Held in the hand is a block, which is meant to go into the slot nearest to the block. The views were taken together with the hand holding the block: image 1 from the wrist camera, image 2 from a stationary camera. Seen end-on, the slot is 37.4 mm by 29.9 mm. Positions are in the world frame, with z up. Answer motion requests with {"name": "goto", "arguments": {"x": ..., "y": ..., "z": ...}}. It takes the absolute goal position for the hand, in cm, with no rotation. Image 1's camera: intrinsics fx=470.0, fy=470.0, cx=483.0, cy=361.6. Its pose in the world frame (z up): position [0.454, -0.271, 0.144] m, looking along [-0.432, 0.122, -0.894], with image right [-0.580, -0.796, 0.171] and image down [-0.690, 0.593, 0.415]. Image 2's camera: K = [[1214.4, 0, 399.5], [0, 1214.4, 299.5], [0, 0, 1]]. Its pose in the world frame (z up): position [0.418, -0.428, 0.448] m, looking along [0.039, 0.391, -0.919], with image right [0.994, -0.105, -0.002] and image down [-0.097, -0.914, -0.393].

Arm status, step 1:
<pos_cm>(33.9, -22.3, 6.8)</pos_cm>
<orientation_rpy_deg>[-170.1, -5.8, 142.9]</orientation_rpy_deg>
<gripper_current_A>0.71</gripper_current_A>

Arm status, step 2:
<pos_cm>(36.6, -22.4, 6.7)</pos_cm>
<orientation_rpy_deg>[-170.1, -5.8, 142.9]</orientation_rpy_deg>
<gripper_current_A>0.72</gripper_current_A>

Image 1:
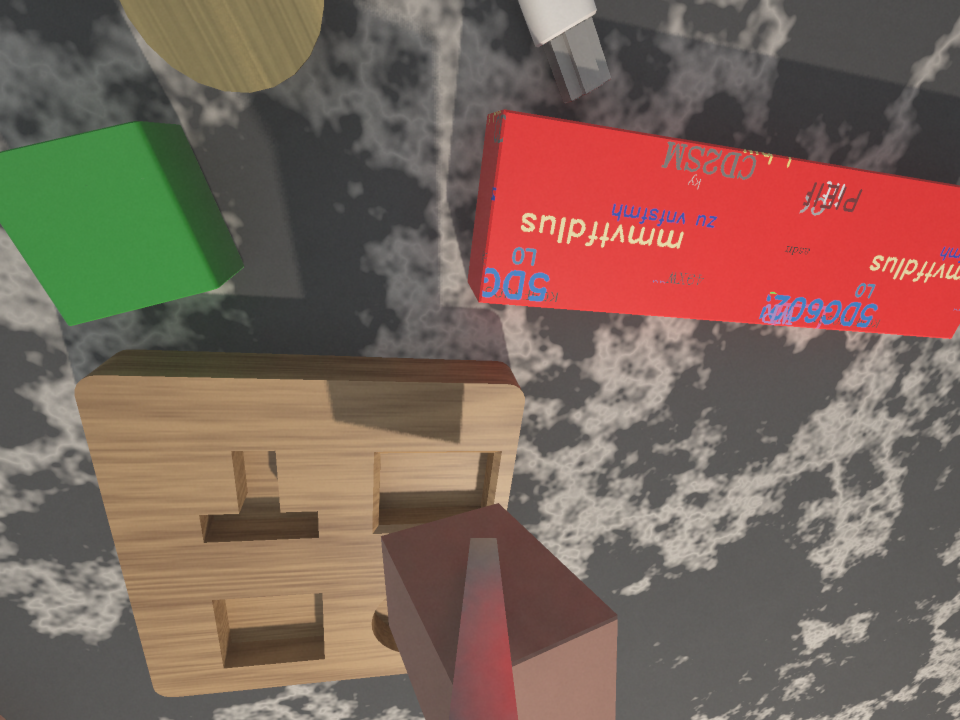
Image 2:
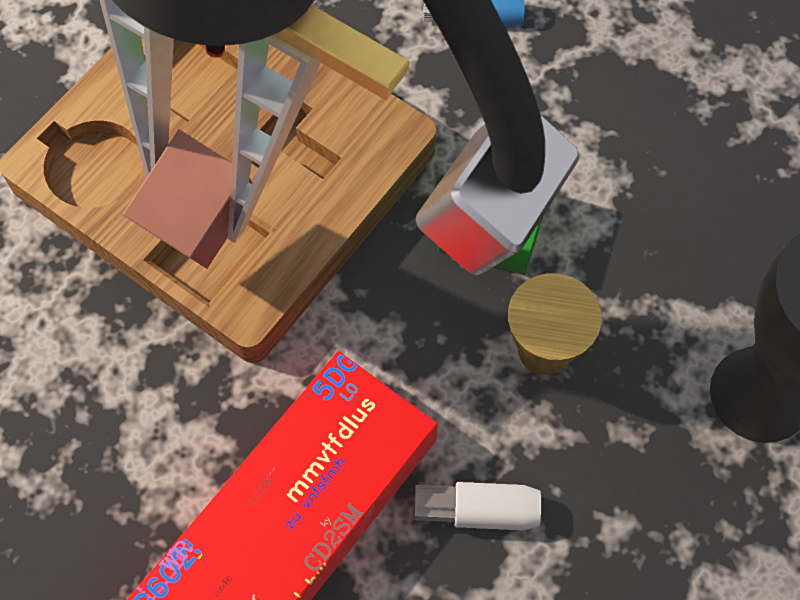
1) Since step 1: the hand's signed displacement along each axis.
(2.7, -0.1, -0.1)

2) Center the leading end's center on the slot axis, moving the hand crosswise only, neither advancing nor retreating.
{"name": "goto", "arguments": {"x": 36.5, "y": -22.3, "z": 6.7}}

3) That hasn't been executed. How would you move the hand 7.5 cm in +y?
{"name": "goto", "arguments": {"x": 36.6, "y": -14.9, "z": 6.7}}
